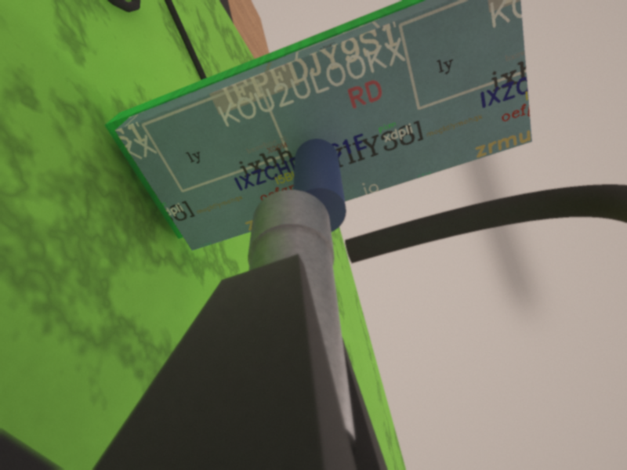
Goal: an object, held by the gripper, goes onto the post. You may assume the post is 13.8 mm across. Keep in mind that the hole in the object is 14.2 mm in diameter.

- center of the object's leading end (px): (291, 222)
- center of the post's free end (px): (319, 212)
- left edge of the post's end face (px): (291, 212)
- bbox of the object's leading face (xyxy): [252, 189, 329, 253]
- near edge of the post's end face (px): (319, 188)
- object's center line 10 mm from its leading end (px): (291, 247)
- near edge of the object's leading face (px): (290, 189)
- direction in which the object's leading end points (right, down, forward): [-0.04, -0.57, 0.82]
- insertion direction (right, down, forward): [-0.01, -0.55, 0.84]
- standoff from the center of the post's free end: 6.4 mm
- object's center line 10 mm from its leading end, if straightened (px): (289, 246)
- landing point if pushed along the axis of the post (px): (291, 209)
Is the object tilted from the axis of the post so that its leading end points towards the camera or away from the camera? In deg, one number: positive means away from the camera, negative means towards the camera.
-2
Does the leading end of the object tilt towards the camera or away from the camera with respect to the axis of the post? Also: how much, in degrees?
towards, 2 degrees
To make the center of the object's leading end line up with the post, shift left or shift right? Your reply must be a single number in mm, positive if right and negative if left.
+6.9
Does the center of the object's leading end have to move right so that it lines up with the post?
yes
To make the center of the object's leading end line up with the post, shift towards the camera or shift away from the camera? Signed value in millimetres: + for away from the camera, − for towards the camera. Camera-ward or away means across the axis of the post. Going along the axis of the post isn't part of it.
+0.8
